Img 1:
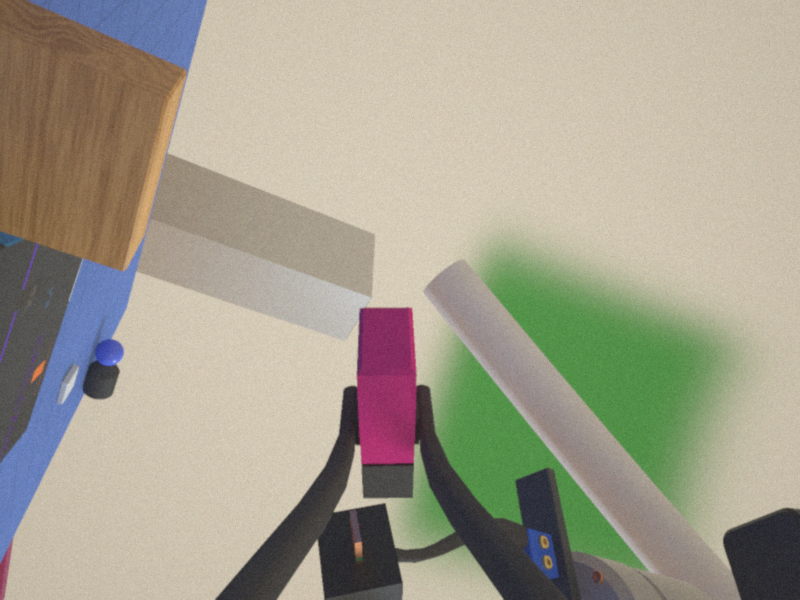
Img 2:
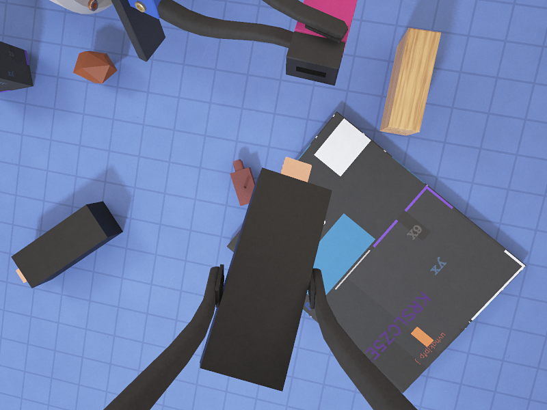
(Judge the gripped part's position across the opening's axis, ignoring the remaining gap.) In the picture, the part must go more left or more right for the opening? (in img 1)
More right

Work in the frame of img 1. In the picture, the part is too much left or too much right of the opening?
Too much left

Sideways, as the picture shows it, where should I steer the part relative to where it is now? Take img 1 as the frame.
Further right

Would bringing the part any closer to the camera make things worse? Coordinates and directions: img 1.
No

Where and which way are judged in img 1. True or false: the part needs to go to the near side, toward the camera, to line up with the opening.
True
